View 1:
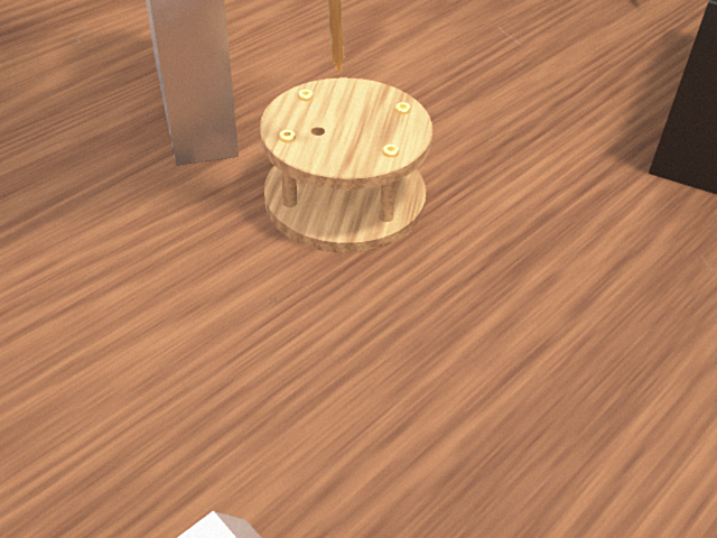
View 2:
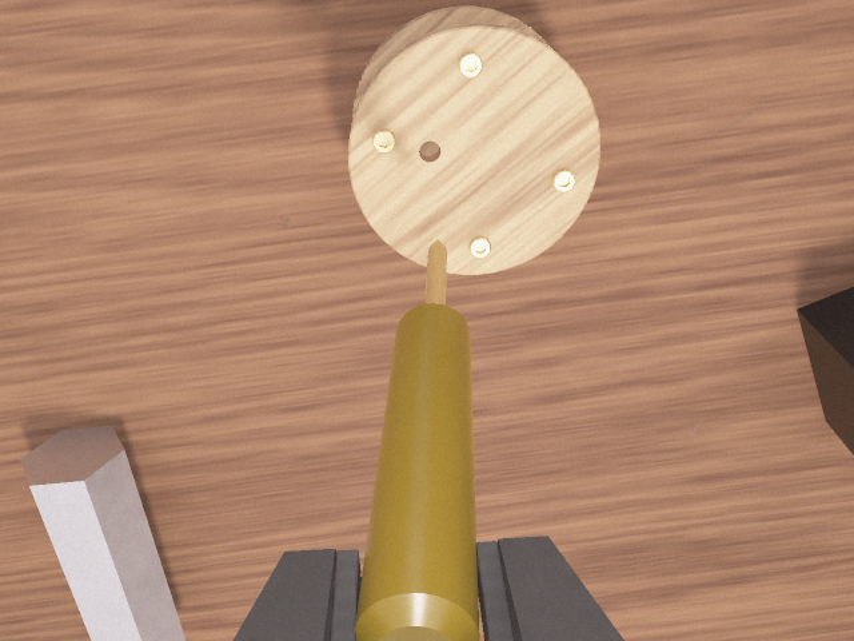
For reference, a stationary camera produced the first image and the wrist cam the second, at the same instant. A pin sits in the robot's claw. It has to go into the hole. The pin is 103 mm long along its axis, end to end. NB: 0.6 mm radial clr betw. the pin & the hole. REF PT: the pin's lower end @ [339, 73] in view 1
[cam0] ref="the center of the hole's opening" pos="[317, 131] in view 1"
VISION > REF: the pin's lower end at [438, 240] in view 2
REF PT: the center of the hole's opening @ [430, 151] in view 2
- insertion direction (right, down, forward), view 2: [-0.05, -0.48, 0.87]
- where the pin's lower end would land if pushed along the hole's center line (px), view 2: [431, 196]
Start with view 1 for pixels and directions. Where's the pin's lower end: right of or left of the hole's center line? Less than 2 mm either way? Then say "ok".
right
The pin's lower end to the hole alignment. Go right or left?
left
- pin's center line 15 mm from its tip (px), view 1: [336, 28]
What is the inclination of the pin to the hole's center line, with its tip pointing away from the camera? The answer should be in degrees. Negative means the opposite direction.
2
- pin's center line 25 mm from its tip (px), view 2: [435, 293]
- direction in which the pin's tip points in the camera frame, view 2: [0.03, -0.47, 0.88]
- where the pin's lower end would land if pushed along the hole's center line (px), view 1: [338, 146]
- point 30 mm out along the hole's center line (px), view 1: [317, 49]
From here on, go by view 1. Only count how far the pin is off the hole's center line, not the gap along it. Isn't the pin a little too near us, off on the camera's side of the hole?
Yes
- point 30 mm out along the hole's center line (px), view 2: [437, 196]
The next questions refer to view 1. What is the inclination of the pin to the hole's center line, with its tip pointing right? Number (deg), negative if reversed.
4
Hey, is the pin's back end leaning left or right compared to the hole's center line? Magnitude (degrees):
left, 4°
